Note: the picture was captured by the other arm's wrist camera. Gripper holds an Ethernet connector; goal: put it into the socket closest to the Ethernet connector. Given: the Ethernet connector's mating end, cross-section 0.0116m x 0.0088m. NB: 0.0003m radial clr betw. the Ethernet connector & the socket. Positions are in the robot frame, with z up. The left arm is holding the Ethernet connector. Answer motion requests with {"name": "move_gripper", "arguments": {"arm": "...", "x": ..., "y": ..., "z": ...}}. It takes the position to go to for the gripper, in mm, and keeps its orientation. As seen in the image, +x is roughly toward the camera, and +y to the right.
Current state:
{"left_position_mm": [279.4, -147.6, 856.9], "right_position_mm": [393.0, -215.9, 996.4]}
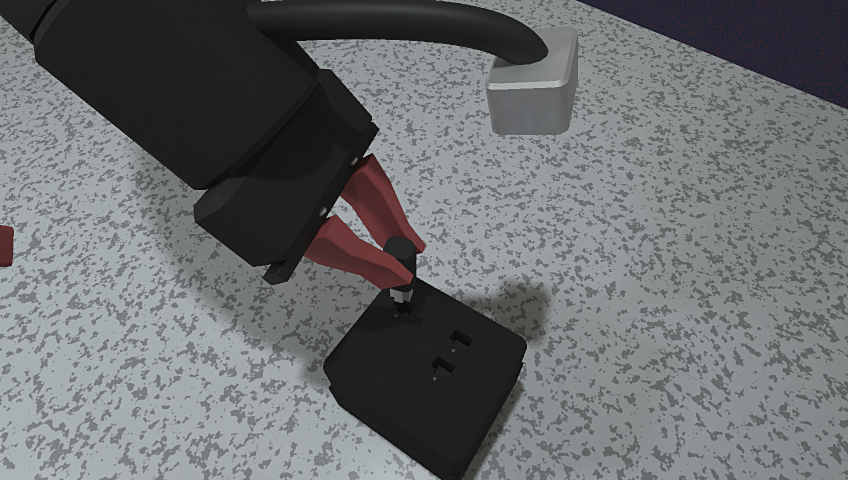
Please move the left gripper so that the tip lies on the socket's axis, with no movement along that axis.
{"name": "move_gripper", "arguments": {"arm": "left", "x": 279.0, "y": -147.0, "z": 856.9}}
